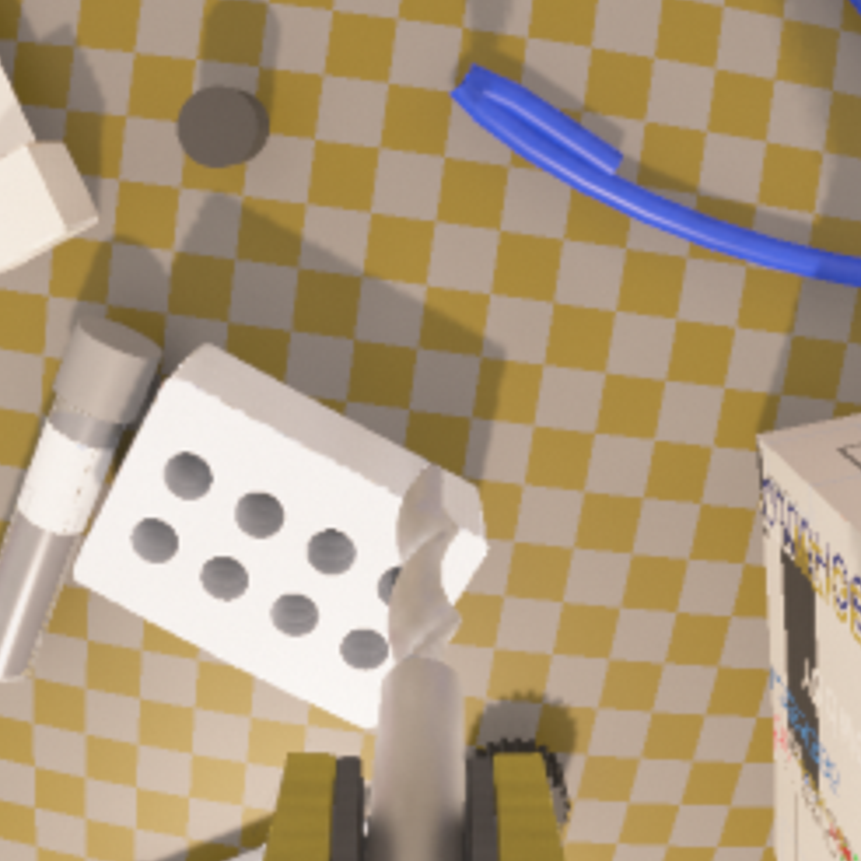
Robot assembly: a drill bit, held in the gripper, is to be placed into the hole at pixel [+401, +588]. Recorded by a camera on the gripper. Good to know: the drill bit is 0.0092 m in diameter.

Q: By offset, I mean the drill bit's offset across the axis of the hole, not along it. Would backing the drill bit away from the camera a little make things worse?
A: No
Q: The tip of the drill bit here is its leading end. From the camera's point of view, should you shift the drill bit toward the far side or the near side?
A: The far side
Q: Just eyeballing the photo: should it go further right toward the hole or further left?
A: It should go further left.
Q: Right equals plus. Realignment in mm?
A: -4.5 mm
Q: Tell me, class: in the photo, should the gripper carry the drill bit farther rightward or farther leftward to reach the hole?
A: It should carry it farther leftward.
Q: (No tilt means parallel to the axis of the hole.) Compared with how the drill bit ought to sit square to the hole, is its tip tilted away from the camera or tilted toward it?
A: Toward it
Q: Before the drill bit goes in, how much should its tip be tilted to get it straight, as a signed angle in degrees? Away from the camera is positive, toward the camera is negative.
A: +8°
